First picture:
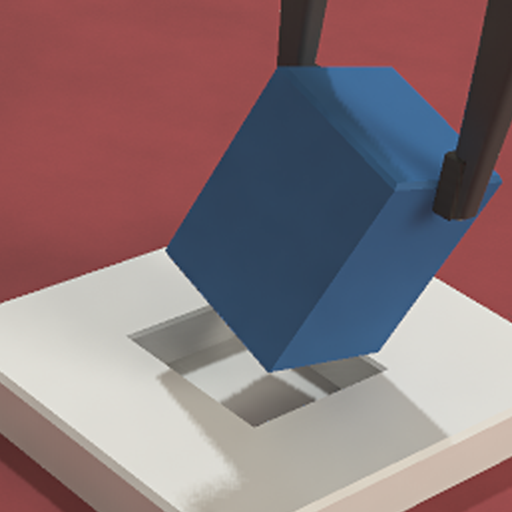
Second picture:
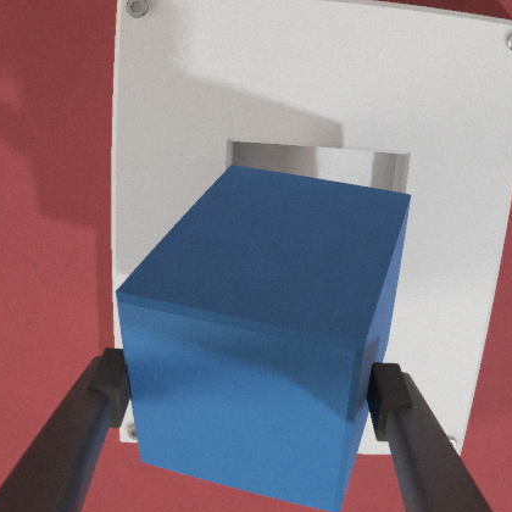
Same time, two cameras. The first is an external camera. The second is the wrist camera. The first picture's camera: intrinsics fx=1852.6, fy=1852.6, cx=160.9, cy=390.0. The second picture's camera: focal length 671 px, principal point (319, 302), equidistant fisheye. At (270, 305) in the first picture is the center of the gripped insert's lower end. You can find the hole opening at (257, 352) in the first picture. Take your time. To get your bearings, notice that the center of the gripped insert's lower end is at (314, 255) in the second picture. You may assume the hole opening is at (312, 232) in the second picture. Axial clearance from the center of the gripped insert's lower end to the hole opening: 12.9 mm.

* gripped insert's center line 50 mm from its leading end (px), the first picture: (377, 146)
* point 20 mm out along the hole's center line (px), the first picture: (268, 282)
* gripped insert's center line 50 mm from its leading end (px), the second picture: (245, 390)
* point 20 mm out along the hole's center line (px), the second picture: (317, 256)
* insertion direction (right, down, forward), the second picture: [-0.07, -0.38, 0.92]
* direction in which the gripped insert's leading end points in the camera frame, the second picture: [0.24, -0.54, 0.80]
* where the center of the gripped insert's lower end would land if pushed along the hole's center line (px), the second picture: (311, 240)
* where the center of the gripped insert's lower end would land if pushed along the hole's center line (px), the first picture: (263, 350)
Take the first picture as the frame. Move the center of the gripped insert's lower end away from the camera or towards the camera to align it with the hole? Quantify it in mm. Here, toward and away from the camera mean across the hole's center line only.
towards, 1.6 mm
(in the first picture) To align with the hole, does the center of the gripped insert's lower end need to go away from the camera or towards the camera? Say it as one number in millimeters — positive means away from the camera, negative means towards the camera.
-1.6
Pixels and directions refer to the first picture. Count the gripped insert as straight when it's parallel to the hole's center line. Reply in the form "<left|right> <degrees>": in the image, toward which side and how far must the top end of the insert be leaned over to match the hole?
left 21
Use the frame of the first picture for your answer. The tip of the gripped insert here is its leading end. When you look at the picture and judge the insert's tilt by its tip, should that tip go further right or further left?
The tip should go further right.
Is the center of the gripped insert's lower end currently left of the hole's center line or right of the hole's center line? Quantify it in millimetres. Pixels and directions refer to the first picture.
right, 1.4 mm
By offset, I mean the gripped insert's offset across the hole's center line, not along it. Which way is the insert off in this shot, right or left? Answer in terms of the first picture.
It's off to the right.
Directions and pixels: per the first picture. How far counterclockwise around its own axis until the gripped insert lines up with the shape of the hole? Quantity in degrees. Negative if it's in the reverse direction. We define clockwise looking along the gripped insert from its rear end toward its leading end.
0
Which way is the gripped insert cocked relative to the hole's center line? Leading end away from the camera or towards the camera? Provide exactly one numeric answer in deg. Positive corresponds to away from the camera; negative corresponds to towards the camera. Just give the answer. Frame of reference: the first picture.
1
